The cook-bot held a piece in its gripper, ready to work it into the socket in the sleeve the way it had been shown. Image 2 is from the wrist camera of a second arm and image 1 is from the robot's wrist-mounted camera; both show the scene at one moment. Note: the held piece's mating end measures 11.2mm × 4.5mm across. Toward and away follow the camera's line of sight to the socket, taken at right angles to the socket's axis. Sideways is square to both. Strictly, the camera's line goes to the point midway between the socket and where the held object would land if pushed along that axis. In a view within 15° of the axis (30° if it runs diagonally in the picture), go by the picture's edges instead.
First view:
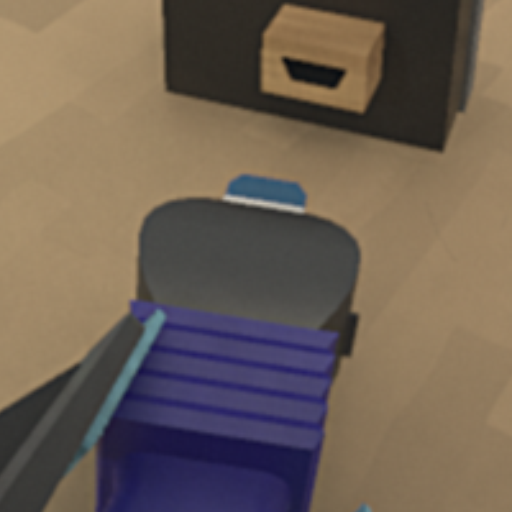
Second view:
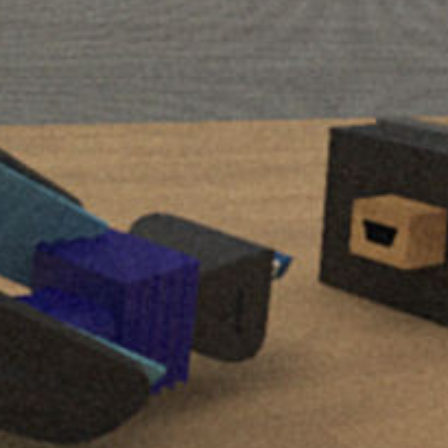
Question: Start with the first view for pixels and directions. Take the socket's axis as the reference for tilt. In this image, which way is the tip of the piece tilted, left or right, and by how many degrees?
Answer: Left, 12 degrees
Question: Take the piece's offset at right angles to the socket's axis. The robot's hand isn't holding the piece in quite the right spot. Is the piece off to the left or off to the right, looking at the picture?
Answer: It's off to the right.
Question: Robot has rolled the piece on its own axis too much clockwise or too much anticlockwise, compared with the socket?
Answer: clockwise
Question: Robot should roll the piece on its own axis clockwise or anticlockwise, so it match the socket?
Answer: anticlockwise
